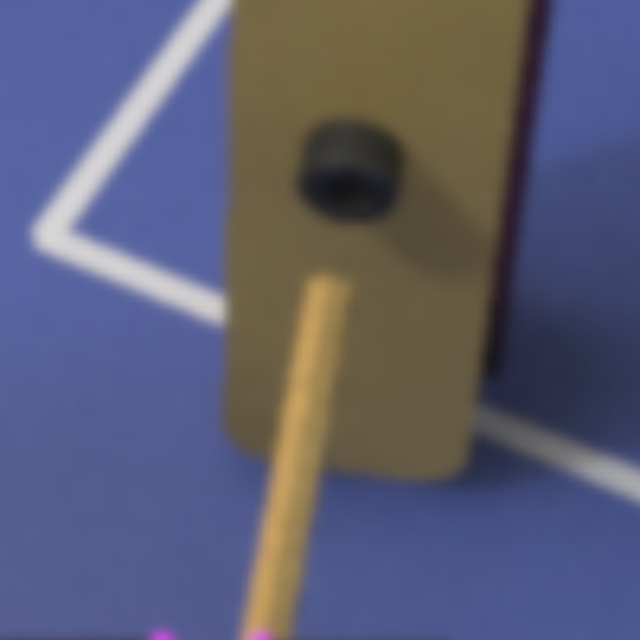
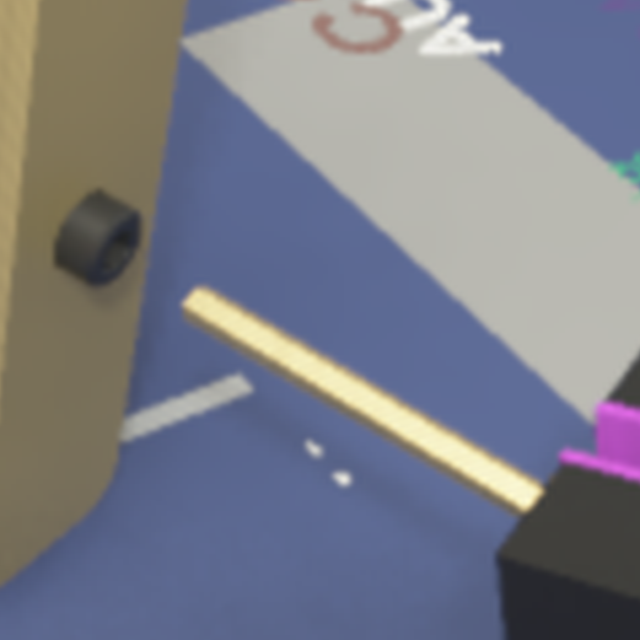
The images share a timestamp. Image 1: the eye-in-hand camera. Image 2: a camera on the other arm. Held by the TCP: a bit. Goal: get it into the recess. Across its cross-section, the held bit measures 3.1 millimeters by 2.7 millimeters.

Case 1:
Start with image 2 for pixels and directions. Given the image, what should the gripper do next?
Twist the bit 4 degrees clockwise, as seen from its rear end. Then guide it straight in.
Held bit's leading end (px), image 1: [330, 287]
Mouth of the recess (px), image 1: [346, 195]
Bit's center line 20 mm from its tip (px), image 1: [283, 549]
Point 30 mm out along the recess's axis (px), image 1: [277, 581]
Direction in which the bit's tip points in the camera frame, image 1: [0.11, -0.71, 0.70]
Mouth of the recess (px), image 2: [118, 251]
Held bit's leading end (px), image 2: [192, 301]
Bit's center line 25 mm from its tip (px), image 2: [469, 465]
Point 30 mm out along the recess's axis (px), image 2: [443, 443]
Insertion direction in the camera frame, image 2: [-0.72, -0.48, 0.49]
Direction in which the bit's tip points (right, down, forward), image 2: [-0.72, -0.48, 0.49]
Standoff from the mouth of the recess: 7.4 mm
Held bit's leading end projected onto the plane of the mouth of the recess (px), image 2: [117, 256]
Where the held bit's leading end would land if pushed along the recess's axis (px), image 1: [346, 200]
